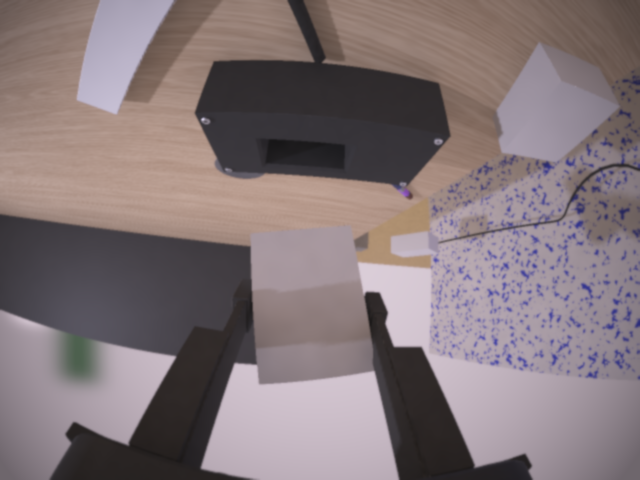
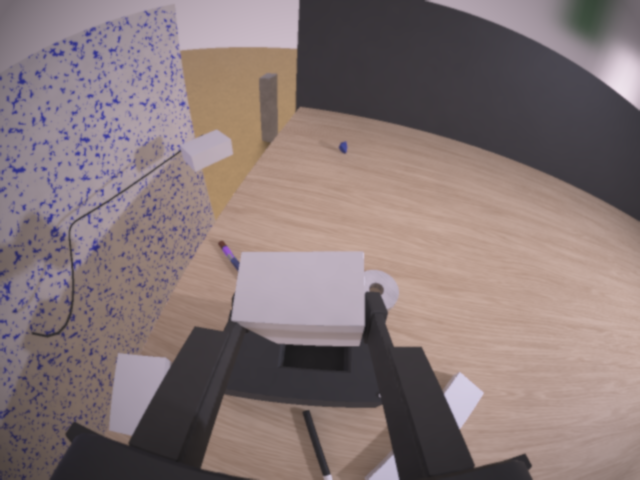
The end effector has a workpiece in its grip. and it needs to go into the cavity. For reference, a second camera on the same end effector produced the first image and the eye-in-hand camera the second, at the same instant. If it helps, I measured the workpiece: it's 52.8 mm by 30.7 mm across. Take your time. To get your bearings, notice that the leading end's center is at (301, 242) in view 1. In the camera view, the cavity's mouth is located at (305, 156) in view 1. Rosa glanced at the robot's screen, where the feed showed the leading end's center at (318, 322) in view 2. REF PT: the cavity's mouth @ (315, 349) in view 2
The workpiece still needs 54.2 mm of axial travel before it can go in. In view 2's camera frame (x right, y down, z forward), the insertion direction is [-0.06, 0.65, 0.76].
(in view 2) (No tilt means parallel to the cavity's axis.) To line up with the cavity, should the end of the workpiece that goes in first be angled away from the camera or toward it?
toward
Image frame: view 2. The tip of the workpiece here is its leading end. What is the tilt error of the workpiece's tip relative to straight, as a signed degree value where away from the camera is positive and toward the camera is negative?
+14°
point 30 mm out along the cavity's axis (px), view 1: (301, 201)
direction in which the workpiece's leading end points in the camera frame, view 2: [0.11, 0.46, 0.88]
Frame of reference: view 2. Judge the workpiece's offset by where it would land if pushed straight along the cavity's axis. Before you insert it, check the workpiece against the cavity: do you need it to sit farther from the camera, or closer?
Closer
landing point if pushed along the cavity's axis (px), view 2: (314, 348)
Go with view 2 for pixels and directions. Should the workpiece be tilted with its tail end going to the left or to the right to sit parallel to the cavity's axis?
right
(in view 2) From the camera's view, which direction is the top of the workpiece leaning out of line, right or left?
Left
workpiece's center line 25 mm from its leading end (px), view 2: (313, 313)
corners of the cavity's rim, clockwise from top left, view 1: (259, 140), (353, 147), (344, 171), (264, 166)
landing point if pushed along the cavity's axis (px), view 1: (307, 158)
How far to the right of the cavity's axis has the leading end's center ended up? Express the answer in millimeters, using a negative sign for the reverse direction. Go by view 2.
-1.6
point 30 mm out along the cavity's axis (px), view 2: (318, 337)
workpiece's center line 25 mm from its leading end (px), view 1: (305, 283)
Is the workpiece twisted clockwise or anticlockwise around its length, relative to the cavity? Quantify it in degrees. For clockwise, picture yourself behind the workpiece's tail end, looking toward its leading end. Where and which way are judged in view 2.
0°
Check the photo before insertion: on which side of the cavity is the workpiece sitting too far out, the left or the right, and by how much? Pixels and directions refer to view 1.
The right, 1.4 mm
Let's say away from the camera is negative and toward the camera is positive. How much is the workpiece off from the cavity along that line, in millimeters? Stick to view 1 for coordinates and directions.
-1.6 mm
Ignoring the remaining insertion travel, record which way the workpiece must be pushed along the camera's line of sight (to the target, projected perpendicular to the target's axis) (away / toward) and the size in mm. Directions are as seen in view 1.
Toward, 1.6 mm
